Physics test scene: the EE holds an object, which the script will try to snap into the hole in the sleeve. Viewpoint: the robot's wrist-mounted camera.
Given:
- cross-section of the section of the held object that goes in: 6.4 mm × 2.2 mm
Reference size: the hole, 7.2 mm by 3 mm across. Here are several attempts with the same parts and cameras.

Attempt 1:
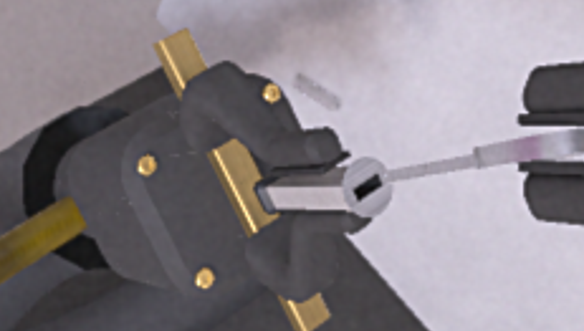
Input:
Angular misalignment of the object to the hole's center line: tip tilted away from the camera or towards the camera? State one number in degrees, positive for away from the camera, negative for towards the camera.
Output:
2
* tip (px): [389, 177]
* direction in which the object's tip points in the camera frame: [-0.33, 0.17, 0.93]

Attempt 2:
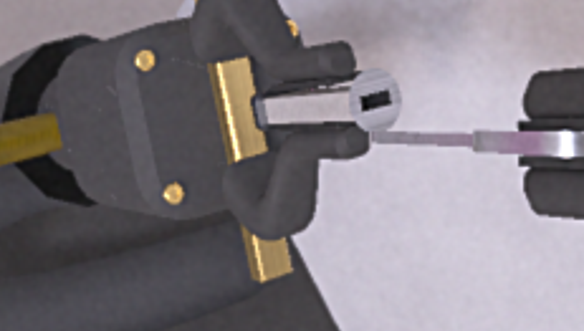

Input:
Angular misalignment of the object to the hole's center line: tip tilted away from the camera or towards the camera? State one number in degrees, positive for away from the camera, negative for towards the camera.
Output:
0
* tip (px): [375, 136]
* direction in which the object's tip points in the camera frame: [-0.40, -0.01, 0.92]

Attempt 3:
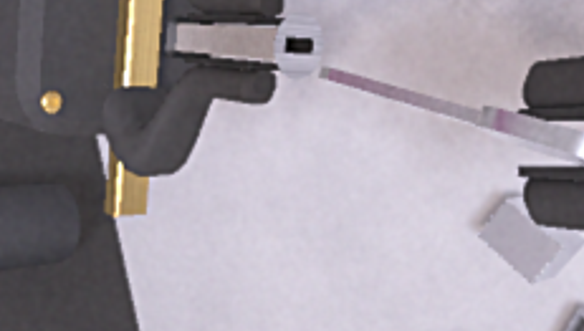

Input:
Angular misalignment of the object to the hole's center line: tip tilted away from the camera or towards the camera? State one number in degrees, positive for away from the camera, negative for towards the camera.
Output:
-13
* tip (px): [322, 73]
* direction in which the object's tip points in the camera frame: [-0.71, -0.29, 0.65]

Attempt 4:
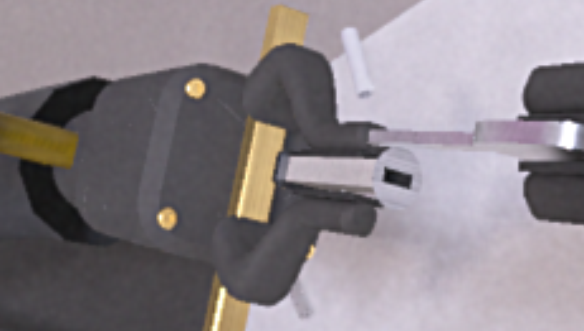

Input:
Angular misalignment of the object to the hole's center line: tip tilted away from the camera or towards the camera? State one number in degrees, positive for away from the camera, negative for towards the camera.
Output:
-2
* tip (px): [372, 138]
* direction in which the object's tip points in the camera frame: [-0.42, -0.01, 0.91]

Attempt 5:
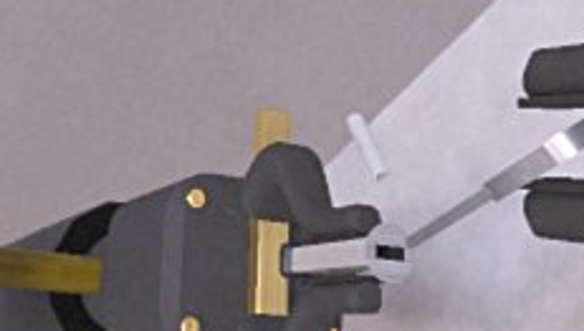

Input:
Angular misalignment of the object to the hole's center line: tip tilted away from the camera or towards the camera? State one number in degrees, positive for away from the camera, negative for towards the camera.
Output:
3
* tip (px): [410, 242]
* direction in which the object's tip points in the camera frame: [-0.25, 0.47, 0.85]

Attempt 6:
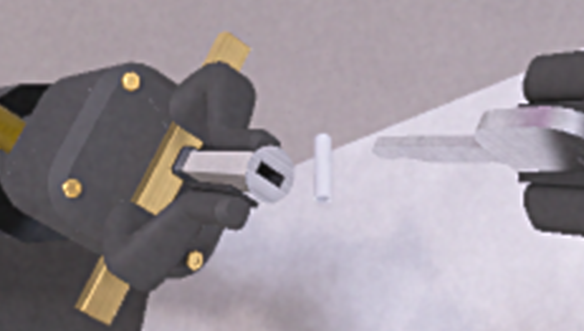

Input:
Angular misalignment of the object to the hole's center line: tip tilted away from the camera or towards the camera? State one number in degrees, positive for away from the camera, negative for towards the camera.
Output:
1
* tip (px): [377, 149]
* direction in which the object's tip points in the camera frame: [-0.39, 0.02, 0.92]

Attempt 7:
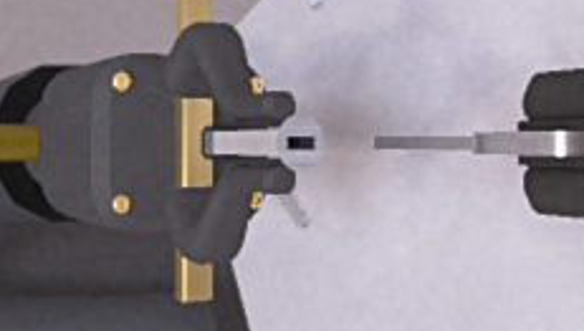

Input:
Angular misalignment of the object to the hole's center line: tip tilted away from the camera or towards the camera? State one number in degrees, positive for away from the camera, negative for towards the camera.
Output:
0
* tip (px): [377, 143]
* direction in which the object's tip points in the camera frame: [-0.39, 0.02, 0.92]

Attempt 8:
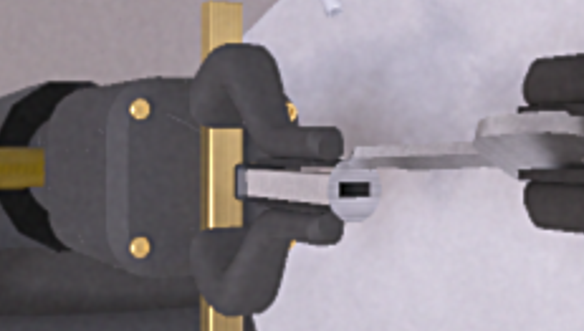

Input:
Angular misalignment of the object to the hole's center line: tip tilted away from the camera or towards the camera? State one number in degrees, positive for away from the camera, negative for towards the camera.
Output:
-8
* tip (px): [352, 160]
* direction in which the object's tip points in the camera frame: [-0.52, 0.06, 0.85]
